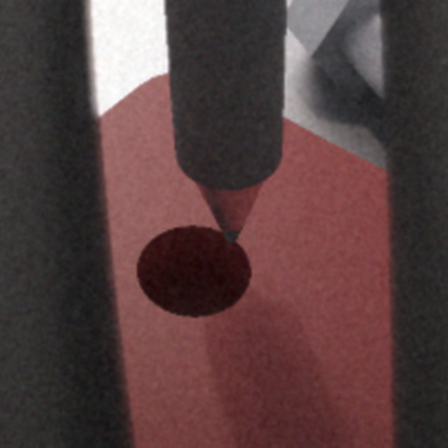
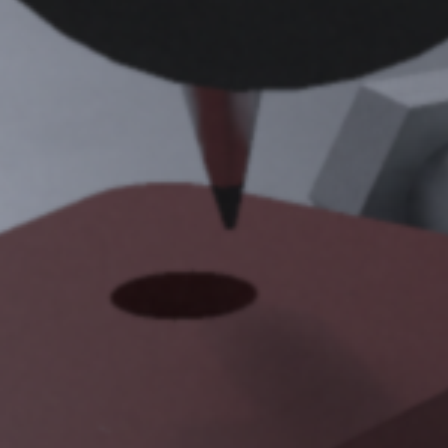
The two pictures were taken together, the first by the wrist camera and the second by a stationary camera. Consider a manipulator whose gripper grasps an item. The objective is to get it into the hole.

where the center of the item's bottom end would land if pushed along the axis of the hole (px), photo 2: (231, 289)
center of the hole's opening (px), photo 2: (183, 295)
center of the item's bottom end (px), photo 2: (230, 228)
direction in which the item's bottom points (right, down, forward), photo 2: [0.08, 0.93, 0.35]
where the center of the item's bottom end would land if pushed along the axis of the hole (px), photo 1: (230, 262)
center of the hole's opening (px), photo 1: (193, 270)

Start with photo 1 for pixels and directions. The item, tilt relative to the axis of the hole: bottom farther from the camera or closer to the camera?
closer

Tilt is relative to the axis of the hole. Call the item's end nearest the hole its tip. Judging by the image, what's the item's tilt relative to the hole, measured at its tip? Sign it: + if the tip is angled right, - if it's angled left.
2°

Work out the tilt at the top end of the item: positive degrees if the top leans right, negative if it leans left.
-2°
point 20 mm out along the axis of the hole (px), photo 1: (192, 212)
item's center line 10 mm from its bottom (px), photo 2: (225, 151)
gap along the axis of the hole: 8.2 mm

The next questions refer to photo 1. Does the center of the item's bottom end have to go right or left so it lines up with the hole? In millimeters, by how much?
left, 6.1 mm
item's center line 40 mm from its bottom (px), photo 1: (226, 78)

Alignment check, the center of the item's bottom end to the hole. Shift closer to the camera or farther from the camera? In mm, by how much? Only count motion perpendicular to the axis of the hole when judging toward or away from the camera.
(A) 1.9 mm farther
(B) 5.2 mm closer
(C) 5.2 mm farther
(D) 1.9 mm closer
D

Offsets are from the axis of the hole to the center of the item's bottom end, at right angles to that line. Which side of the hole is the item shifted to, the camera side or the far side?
The far side, 1.9 mm.
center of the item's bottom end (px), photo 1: (231, 239)

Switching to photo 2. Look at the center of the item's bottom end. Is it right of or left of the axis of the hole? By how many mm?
right, 6.1 mm

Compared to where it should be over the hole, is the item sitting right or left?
right

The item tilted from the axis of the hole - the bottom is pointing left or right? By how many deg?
right, 2 degrees
